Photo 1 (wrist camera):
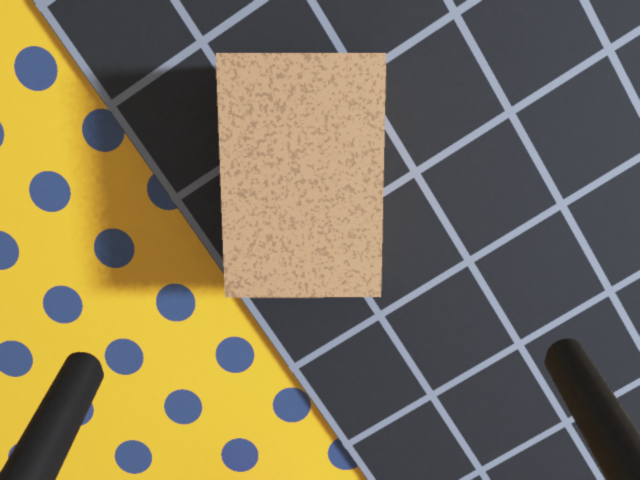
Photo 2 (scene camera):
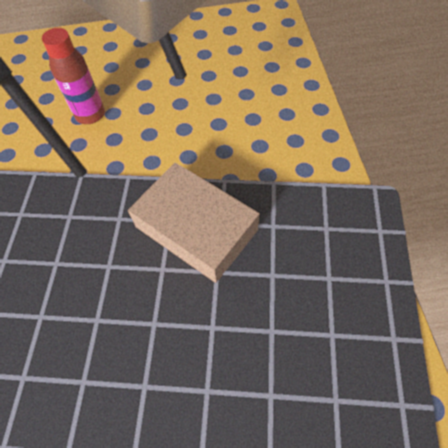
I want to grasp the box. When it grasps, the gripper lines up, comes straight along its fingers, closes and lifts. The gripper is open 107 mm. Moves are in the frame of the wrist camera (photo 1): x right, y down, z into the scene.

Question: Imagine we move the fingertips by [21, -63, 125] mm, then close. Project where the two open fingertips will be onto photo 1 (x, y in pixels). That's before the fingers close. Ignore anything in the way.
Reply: [255, 172] and [475, 166]

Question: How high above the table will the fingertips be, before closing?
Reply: 14 mm

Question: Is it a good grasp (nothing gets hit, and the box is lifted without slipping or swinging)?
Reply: No.

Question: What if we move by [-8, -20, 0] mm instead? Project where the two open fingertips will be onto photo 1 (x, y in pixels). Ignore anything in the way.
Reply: [70, 281] and [510, 269]

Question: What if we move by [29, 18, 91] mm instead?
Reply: [263, 354] and [518, 347]

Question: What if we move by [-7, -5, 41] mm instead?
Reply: [136, 317] and [467, 308]

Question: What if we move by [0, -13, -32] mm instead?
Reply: [30, 334] and [620, 318]

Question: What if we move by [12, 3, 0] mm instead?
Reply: [152, 376] and [592, 364]
